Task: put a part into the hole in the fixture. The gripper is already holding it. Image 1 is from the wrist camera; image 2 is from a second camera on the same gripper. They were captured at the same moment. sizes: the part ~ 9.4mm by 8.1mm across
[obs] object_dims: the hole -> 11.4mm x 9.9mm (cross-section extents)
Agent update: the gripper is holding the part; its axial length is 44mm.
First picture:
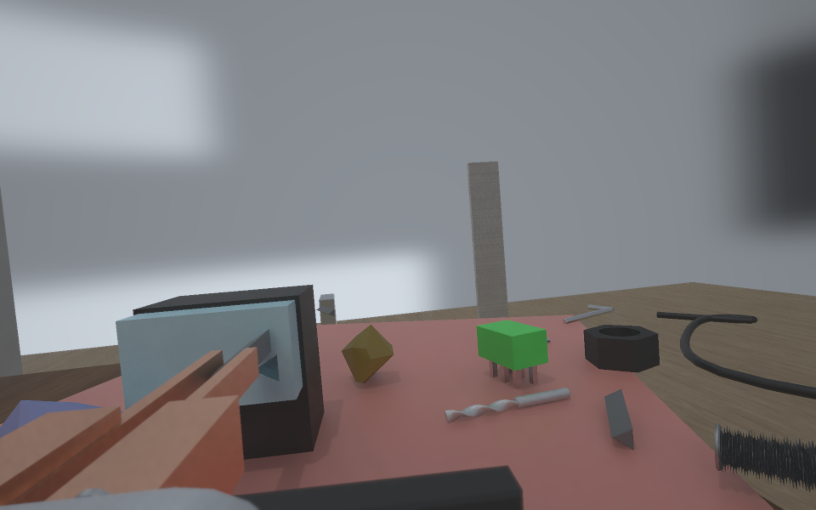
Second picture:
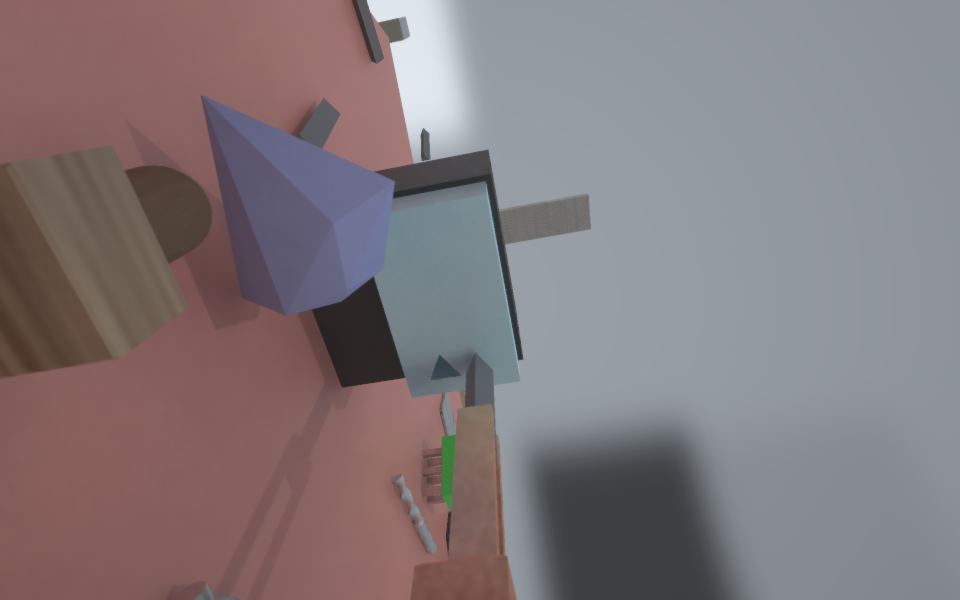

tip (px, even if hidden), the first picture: [263, 340]
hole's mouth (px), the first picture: [269, 369]
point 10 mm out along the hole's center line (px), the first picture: [263, 377]
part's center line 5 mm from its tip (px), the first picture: [260, 343]
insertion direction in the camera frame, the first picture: [-0.08, -0.04, 1.00]
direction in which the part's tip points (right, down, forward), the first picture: [-0.08, -0.04, 1.00]
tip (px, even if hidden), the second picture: [478, 364]
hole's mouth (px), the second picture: [443, 370]
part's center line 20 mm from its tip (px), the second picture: [478, 402]
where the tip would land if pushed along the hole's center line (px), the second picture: [478, 362]
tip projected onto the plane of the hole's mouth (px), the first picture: [264, 339]
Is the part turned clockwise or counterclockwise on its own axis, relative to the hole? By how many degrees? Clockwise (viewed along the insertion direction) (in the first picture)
clockwise, 1°
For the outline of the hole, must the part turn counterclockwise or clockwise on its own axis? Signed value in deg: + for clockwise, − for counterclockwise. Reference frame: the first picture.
-1
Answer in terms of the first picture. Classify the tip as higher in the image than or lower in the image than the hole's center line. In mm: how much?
higher, 12.3 mm
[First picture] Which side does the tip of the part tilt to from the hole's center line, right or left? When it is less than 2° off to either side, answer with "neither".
neither
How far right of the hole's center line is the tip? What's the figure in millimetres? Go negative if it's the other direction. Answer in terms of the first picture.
-2.0
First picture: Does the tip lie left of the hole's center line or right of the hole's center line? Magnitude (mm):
left, 2.0 mm
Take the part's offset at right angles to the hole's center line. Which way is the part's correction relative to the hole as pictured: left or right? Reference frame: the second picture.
Left
